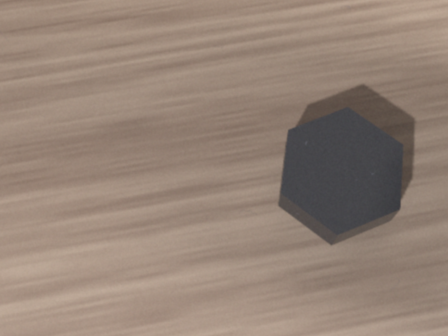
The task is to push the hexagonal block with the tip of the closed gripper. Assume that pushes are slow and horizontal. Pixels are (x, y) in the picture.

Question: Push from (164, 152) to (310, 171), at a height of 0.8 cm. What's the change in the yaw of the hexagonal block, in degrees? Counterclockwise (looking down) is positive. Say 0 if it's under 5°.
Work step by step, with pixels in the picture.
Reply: In the picture, it goes mostly right.
The center of mass is at (339, 175).
The push's line passes through the center of mass.
Pushing right, through the center of mass, slides it with almost no turn.
Answer: 0
